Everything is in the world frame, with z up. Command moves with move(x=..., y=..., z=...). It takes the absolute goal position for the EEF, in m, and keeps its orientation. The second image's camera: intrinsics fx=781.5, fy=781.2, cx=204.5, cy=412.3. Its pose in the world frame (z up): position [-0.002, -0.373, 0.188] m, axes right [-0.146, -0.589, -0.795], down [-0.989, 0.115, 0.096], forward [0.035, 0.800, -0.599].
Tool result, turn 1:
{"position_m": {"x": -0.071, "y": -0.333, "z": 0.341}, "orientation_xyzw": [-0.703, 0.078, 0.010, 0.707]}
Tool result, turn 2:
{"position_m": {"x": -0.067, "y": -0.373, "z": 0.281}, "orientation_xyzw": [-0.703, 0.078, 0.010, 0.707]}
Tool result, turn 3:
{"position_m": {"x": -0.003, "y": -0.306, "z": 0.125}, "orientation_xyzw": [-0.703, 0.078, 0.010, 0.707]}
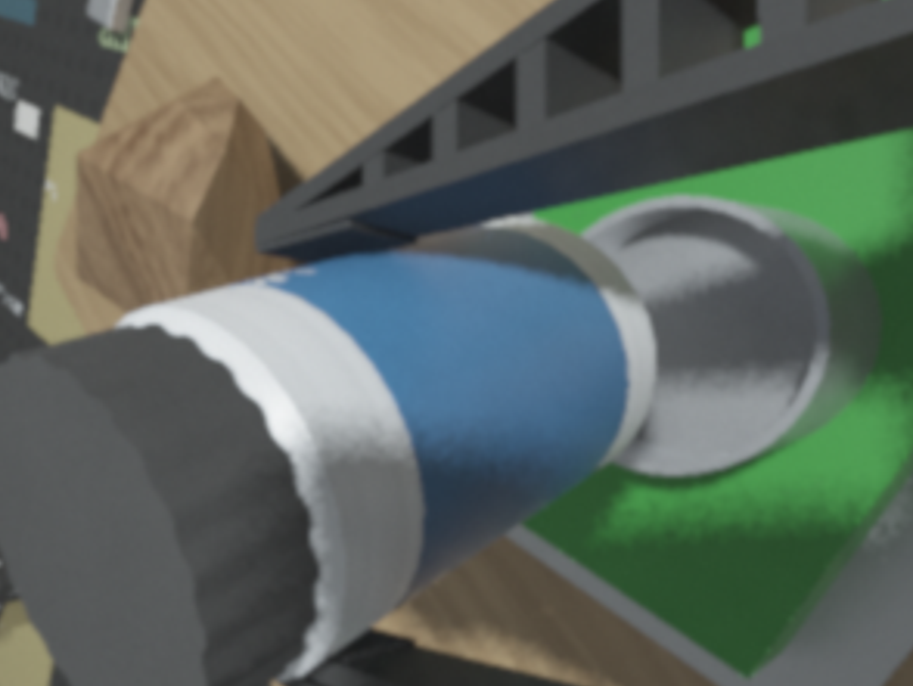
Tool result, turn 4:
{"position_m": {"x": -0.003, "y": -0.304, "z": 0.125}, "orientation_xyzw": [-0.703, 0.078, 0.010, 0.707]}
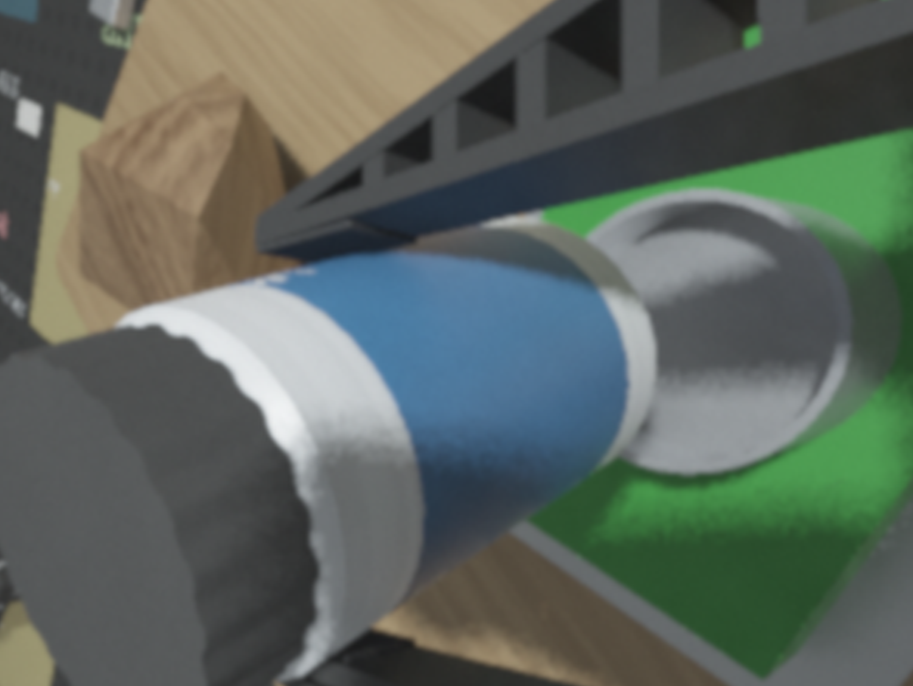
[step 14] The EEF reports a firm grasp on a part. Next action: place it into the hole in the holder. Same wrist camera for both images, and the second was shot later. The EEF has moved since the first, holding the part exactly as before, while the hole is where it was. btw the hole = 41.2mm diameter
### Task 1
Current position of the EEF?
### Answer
{"x": -0.003, "y": -0.304, "z": 0.125}

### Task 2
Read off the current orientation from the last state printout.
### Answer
[-0.703, 0.078, 0.010, 0.707]

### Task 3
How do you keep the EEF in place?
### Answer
move(x=-0.003, y=-0.304, z=0.125)
